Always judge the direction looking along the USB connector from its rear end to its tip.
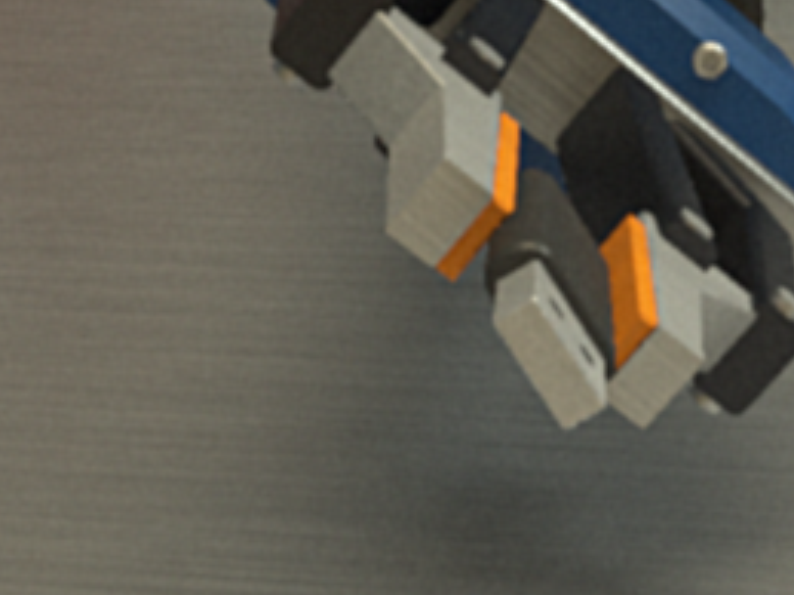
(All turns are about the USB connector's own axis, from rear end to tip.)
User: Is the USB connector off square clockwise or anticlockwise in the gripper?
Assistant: anticlockwise
